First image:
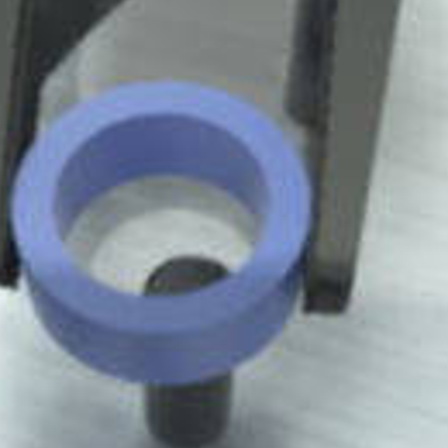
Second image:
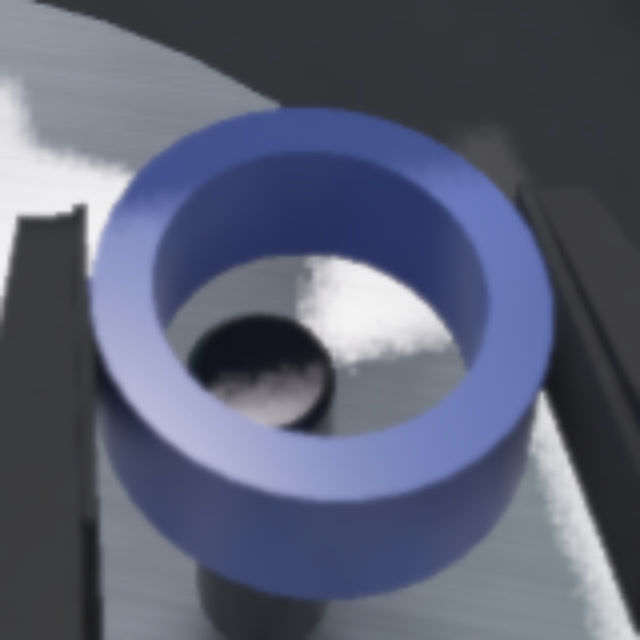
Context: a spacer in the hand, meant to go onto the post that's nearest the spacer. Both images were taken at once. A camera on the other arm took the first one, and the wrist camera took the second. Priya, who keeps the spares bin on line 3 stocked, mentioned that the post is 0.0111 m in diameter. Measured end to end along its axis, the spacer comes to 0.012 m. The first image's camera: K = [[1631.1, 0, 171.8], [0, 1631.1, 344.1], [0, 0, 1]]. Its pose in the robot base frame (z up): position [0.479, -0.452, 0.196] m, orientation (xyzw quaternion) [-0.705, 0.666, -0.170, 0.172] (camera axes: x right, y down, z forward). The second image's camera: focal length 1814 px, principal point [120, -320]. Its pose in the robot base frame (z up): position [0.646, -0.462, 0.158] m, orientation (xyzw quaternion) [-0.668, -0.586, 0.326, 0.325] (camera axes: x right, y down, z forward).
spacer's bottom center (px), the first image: [164, 261]
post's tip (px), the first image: [192, 293]
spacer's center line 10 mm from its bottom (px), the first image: [161, 211]
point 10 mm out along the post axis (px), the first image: [194, 246]
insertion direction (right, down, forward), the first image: [-0.01, 0.47, 0.88]
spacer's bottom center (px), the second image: [311, 387]
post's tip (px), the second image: [260, 369]
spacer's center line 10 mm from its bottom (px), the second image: [317, 300]
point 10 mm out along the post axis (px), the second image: [258, 283]
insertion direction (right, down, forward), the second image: [0.05, 0.81, 0.58]
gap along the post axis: 0.16 cm
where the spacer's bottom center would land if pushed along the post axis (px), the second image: [311, 401]
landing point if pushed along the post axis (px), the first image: [164, 268]
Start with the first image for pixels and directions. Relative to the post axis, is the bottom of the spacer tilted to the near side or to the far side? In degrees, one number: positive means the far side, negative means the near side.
0
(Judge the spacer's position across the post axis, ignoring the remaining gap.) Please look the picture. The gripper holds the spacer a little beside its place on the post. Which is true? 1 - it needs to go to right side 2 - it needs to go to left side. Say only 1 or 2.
1
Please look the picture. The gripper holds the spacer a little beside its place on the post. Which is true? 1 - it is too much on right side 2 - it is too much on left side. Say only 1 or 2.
2
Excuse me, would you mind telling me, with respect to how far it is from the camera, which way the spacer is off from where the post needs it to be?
Too far from the camera
